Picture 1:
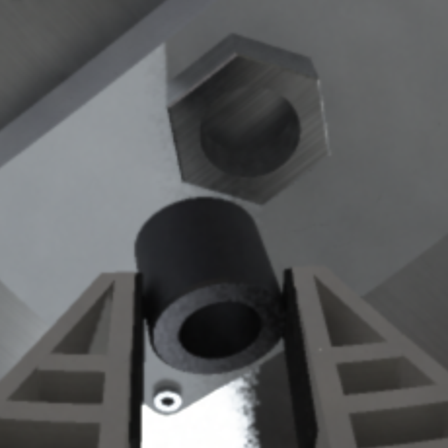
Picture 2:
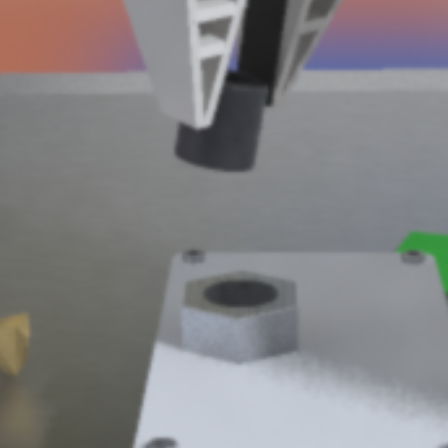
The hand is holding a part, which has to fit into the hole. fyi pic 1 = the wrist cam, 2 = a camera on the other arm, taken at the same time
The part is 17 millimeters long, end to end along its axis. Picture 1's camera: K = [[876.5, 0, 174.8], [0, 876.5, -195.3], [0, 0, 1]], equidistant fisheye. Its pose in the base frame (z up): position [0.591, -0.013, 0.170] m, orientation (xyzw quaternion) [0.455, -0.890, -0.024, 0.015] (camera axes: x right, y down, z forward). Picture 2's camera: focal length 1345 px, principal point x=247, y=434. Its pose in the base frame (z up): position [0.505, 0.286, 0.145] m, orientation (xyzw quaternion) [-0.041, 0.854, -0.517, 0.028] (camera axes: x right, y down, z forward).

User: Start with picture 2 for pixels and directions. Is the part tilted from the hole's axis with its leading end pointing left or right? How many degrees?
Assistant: left, 11°
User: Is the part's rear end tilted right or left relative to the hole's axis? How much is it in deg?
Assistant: right, 11°
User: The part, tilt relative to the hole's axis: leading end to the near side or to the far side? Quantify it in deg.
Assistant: near side, 1°
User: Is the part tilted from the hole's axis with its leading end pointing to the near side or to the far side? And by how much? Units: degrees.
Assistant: near side, 1°
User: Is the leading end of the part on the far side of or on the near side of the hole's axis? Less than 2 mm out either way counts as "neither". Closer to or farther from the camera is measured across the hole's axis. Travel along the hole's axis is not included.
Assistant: near side
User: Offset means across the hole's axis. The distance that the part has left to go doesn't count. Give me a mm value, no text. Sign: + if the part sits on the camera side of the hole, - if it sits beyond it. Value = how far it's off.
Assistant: 8.3
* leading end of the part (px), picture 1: x=196, y=246
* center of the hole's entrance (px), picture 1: x=250, y=133
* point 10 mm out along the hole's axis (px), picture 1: x=255, y=159
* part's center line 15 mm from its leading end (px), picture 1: x=217, y=322
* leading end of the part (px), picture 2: x=214, y=159
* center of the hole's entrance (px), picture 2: x=240, y=293
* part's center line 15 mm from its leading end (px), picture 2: x=226, y=85
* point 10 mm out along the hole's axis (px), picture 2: x=240, y=249
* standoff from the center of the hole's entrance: 32.4 mm
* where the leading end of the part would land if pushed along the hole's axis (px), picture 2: x=216, y=307
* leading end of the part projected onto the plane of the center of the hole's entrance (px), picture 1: x=191, y=143
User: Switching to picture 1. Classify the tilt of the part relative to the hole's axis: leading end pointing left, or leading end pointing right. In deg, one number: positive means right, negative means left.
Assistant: -7
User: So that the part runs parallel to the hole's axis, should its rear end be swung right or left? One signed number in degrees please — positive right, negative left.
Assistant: -7
